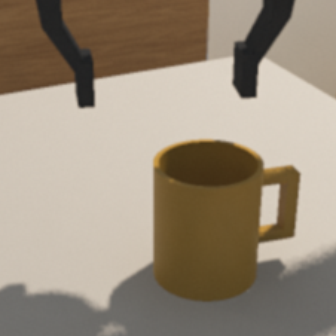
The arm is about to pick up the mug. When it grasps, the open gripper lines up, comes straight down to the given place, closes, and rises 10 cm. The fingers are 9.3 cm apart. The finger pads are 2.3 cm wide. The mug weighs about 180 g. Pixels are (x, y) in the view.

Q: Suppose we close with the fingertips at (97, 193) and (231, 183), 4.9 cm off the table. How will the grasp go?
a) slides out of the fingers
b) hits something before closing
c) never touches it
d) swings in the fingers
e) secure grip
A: b
